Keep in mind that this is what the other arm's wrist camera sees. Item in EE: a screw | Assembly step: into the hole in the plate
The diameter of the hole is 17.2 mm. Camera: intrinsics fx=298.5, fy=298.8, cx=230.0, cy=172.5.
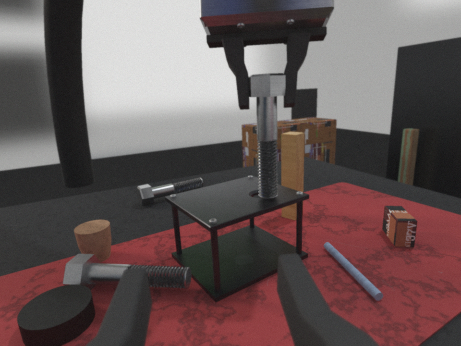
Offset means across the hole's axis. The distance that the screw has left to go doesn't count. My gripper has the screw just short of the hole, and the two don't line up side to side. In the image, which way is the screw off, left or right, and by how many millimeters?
Right, 6 mm

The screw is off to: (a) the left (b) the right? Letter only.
b

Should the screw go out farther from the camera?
Yes
